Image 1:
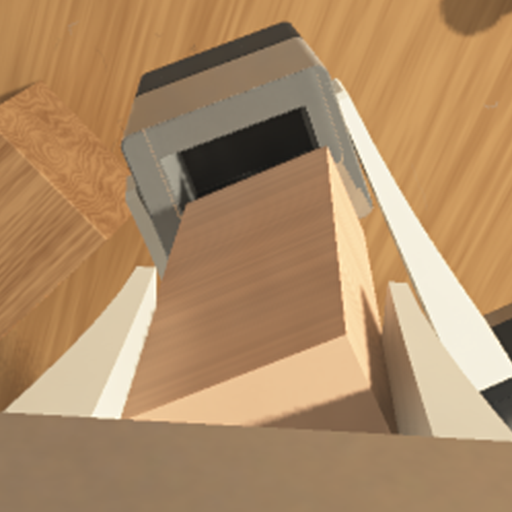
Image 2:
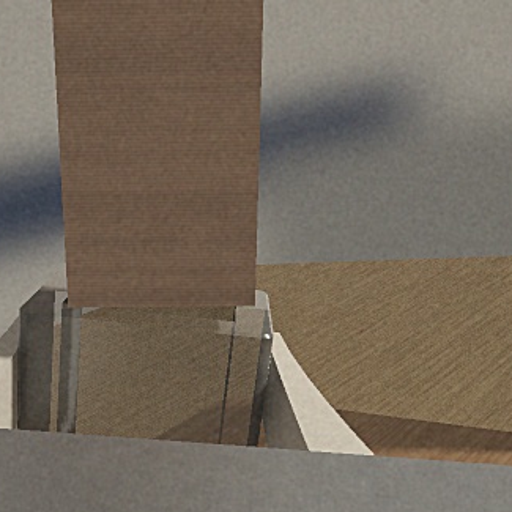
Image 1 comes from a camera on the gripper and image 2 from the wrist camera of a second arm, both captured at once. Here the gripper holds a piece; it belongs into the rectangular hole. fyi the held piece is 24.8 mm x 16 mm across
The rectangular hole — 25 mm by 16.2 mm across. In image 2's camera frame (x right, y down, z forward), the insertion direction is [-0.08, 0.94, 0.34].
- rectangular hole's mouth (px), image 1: [249, 177]
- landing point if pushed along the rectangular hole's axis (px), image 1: [274, 213]
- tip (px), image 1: [275, 218]
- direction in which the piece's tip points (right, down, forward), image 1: [0.00, -0.39, 0.92]
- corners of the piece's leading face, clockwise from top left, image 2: [82, 281], [245, 280], [255, 306], [68, 307]
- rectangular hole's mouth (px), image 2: [154, 298]
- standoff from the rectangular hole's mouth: 2.8 mm
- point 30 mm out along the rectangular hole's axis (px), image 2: [171, 90]

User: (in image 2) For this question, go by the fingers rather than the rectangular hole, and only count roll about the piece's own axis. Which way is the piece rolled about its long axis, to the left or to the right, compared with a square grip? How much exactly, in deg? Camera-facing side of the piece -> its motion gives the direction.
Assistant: 27° right

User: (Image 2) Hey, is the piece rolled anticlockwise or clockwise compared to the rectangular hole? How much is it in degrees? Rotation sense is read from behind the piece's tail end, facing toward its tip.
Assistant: 4° anticlockwise

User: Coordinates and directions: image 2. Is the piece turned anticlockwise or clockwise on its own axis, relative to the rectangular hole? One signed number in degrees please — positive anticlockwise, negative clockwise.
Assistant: 4
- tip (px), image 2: [162, 293]

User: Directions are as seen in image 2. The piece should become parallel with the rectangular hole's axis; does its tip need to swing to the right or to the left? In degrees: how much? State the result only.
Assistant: 6° left

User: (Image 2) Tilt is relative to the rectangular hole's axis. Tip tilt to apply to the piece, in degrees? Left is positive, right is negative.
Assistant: +6°

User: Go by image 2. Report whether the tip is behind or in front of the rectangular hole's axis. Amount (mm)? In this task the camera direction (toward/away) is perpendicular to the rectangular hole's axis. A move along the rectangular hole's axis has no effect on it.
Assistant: 7.3 mm in front

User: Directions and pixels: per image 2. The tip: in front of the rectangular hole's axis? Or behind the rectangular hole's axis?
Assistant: in front
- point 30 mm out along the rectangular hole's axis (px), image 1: [260, 234]
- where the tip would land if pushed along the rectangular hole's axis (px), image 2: [160, 312]

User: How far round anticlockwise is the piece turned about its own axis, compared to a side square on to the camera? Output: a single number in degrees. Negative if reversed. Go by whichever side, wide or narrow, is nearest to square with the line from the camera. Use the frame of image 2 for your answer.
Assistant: -1
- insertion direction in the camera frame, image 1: [-0.10, -0.36, 0.93]

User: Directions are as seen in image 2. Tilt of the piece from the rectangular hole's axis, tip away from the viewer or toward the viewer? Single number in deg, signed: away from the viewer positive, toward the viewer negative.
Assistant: -1
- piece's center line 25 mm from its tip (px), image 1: [272, 275]

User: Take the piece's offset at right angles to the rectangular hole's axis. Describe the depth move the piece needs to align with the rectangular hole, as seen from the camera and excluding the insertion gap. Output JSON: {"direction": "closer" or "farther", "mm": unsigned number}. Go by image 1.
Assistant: {"direction": "closer", "mm": 6.9}

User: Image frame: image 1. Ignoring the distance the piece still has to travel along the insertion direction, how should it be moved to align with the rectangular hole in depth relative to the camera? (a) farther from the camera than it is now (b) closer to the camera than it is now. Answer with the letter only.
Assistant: b
